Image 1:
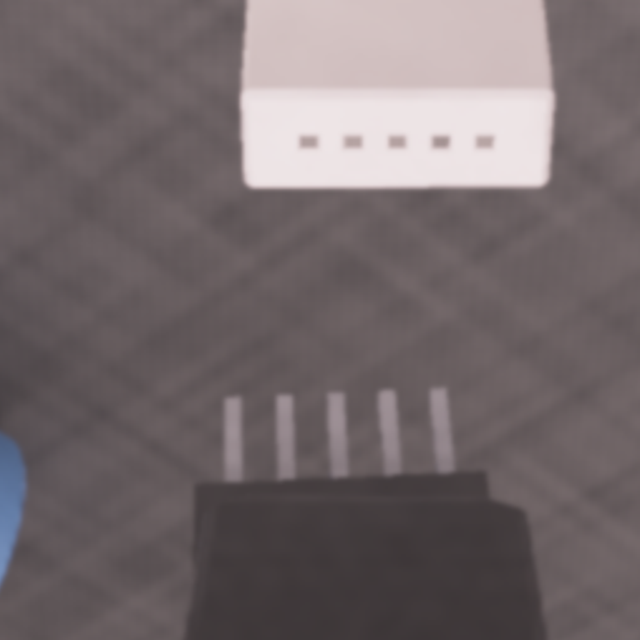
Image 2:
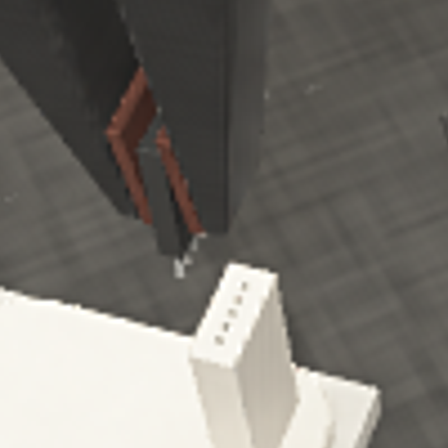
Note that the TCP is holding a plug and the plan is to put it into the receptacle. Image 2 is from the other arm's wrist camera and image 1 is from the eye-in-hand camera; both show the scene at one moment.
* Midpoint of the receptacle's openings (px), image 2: (231, 312)
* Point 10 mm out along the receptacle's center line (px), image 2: (222, 273)
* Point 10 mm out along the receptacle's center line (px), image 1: (400, 272)
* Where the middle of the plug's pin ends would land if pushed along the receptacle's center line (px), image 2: (214, 328)
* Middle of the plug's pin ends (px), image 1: (335, 398)

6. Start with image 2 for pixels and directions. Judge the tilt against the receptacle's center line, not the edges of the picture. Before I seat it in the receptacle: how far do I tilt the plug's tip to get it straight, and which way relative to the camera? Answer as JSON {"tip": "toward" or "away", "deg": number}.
{"tip": "away", "deg": 2}
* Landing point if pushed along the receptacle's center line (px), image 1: (338, 124)
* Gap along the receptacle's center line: 0.020 m

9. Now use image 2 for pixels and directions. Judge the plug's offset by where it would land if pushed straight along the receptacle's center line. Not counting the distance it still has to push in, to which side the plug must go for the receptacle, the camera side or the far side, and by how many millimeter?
To the far side, 2 mm.

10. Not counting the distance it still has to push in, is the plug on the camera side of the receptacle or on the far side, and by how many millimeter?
On the camera side, 2 mm.
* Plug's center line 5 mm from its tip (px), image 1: (340, 481)

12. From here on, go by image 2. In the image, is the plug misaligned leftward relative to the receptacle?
Yes

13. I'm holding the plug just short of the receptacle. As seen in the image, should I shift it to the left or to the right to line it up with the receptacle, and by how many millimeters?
To the right, 3 mm
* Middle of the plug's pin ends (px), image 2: (195, 248)

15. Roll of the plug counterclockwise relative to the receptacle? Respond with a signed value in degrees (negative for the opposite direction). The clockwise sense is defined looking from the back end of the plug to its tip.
0
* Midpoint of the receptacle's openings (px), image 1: (397, 143)

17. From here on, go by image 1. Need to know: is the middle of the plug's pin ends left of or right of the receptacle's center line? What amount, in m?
Left, 0.003 m

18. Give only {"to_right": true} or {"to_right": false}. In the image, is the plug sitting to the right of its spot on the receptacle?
{"to_right": false}
